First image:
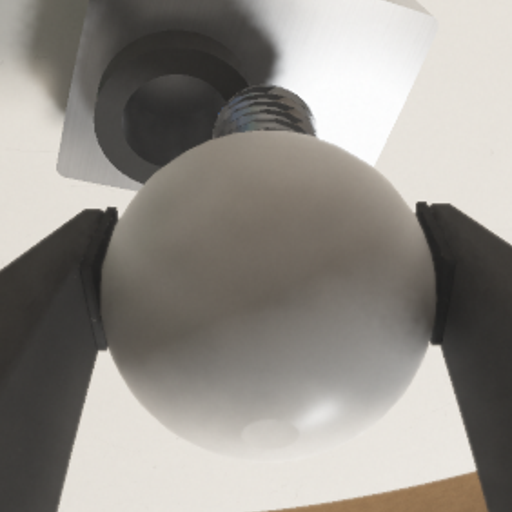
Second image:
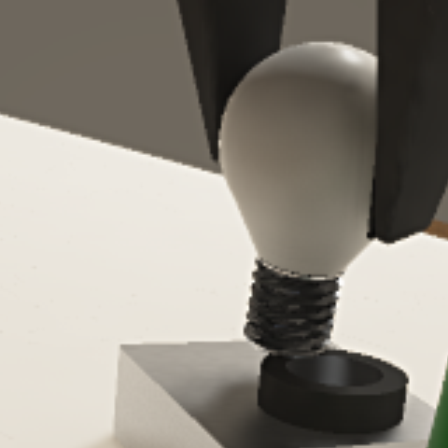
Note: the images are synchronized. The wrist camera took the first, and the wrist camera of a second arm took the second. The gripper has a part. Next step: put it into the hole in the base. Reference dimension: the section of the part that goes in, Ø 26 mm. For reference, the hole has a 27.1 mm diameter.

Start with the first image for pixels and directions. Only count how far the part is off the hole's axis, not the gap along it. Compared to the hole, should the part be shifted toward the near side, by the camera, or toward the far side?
Toward the near side, 4.8 mm.
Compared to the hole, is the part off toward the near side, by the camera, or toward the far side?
Toward the far side, 4.8 mm.
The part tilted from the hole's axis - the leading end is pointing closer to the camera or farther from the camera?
farther
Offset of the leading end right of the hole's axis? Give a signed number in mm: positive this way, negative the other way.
21.8
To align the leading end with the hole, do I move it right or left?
left
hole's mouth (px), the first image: [175, 123]
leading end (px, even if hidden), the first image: [265, 128]
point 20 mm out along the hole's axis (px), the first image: [178, 169]
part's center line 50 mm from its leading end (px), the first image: [267, 261]
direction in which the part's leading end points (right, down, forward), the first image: [-0.01, -0.47, 0.88]
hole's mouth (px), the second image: [334, 370]
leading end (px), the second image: [285, 340]
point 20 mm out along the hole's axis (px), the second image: [343, 300]
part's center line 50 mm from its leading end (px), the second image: [316, 176]
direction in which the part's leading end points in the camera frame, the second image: [-0.14, 0.92, 0.38]
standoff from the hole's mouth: 2.0 mm
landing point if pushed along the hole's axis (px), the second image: [285, 347]
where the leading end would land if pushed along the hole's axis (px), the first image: [264, 124]
